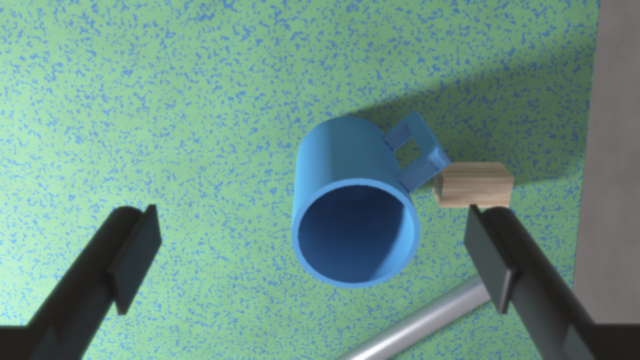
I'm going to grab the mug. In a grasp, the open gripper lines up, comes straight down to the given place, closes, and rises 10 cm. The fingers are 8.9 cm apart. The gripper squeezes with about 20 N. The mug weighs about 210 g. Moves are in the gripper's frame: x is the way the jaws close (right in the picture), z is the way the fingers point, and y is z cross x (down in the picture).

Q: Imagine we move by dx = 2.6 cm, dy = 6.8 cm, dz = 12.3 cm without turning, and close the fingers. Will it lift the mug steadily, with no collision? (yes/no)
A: yes
